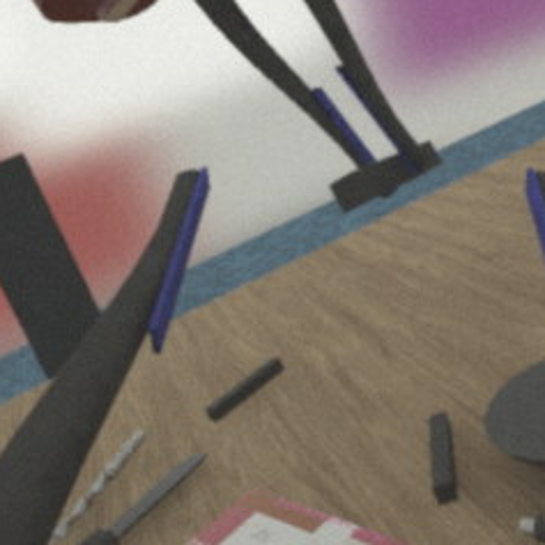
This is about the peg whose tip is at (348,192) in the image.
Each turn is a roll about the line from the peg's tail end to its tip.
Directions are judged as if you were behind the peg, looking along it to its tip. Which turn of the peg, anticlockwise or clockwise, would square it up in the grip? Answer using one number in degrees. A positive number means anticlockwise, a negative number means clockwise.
-9
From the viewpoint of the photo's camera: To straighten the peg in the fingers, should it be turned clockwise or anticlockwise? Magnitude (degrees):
9° anticlockwise
